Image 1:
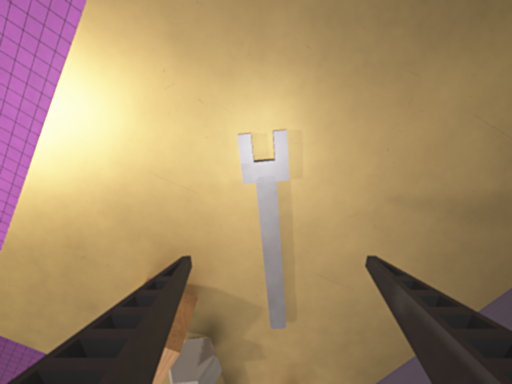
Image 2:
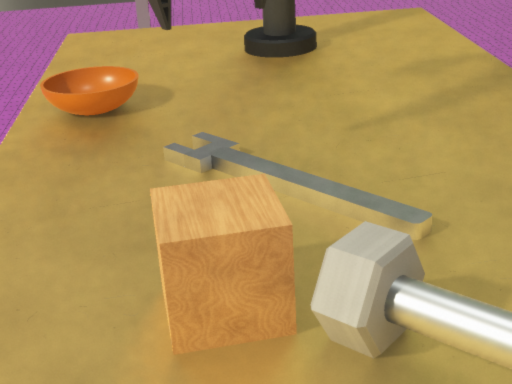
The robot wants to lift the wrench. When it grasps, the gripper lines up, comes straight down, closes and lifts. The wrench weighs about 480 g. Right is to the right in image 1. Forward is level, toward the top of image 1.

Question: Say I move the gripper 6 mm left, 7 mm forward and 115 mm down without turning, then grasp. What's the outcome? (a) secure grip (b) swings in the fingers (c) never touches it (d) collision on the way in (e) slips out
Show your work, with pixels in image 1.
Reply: Open fingertips: (218, 178) and (303, 177)
Their height above the table: 3 mm
Way in: clear.
The fingers overlap it by 9 mm from their tips.
Width at the pads: 43 mm
Once gripped, the pads press on it head-on.
Weight: about 480 g
Center of mass: (270, 236), 63 mm horizontally from the middle of where it's gripped
That's more twist than the pads can resist.
Answer: b

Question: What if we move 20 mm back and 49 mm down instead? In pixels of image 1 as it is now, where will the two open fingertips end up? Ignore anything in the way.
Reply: (214, 240) and (328, 239)
